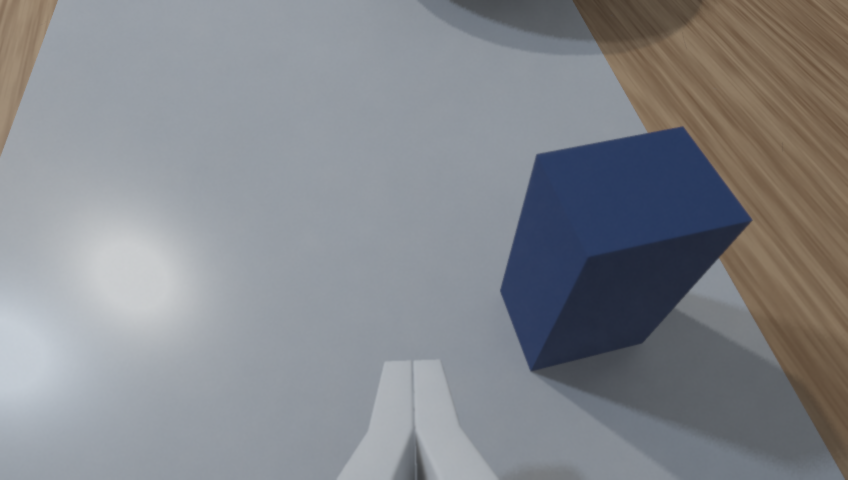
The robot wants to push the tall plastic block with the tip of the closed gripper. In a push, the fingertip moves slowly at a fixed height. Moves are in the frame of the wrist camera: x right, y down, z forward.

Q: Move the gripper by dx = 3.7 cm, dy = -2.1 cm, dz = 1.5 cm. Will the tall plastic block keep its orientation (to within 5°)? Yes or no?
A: Yes

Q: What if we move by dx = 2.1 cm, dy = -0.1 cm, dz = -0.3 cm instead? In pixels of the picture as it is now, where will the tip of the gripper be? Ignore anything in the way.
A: (510, 386)
